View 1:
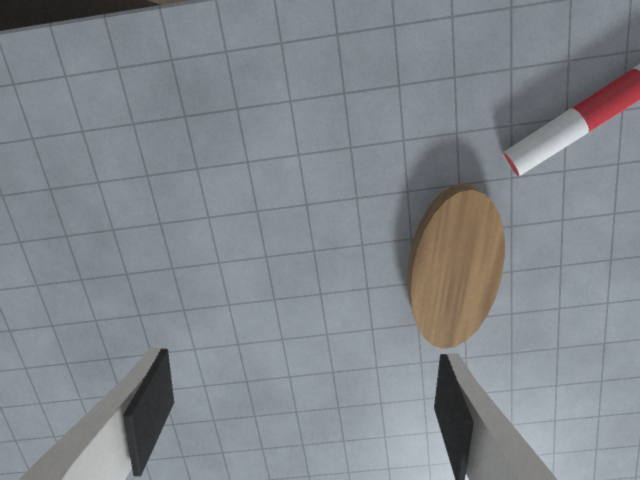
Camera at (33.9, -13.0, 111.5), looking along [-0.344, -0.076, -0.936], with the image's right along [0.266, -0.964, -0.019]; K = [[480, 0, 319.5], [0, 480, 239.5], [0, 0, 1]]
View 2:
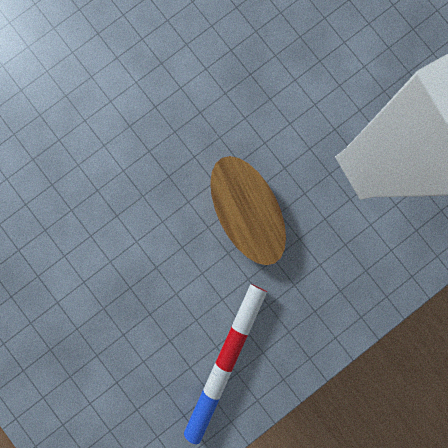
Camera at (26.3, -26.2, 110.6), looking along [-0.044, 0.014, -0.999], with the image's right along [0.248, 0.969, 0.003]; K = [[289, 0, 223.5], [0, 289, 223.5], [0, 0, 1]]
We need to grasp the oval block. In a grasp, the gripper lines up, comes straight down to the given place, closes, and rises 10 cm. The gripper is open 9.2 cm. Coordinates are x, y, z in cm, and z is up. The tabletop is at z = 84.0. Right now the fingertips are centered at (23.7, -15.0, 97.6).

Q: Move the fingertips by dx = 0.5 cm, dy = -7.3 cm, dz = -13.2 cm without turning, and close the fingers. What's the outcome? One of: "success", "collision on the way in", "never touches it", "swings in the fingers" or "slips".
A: success

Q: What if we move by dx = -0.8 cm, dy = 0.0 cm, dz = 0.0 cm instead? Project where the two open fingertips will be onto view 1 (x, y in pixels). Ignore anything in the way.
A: (168, 394) and (428, 399)

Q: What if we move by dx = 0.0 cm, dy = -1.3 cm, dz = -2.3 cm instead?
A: (221, 348) and (455, 352)

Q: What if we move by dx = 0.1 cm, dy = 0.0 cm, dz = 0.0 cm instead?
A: (172, 373) and (437, 379)

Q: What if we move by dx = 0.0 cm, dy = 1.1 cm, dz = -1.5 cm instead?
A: (154, 344) and (400, 349)

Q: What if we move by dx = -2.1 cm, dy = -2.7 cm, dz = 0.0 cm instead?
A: (235, 437) and (486, 443)

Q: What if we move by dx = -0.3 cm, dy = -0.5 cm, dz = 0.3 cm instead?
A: (181, 391) and (448, 396)

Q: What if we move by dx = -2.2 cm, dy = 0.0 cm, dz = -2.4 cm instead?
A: (181, 381) and (405, 386)

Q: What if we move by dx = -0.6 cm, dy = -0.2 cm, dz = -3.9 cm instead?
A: (201, 331) and (417, 335)
